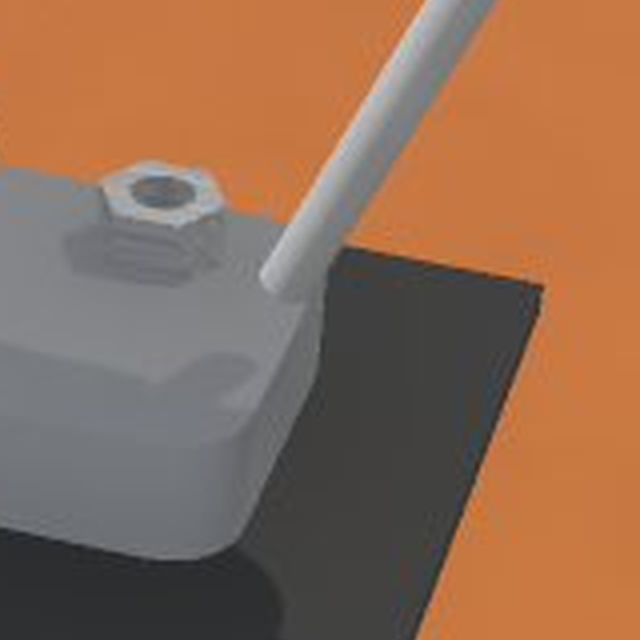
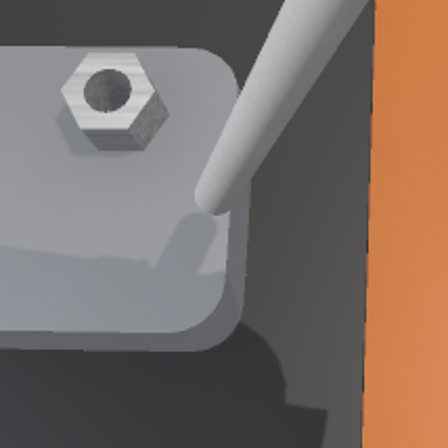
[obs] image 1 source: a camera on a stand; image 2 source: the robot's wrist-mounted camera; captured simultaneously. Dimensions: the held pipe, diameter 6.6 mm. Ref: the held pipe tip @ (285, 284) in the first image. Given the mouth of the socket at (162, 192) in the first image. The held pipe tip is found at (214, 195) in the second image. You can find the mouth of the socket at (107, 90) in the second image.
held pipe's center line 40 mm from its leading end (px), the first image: (437, 37)
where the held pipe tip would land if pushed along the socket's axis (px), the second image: (219, 202)
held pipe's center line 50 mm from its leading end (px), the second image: (289, 64)
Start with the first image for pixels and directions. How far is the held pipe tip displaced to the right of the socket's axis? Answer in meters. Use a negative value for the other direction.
+0.016
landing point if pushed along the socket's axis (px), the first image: (283, 306)
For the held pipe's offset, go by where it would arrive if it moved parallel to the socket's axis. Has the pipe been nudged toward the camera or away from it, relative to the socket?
Toward it
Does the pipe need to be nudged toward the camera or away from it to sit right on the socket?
Away from it
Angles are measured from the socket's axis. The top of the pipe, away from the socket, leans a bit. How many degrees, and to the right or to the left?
21° to the right
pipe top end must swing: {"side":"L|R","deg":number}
{"side":"L","deg":21}
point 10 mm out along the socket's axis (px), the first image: (167, 121)
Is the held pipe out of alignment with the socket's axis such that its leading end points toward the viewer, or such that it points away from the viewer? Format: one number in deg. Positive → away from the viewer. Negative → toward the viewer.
+9
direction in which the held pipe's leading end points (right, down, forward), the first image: [-0.43, 0.65, 0.62]
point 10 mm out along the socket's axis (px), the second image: (85, 59)
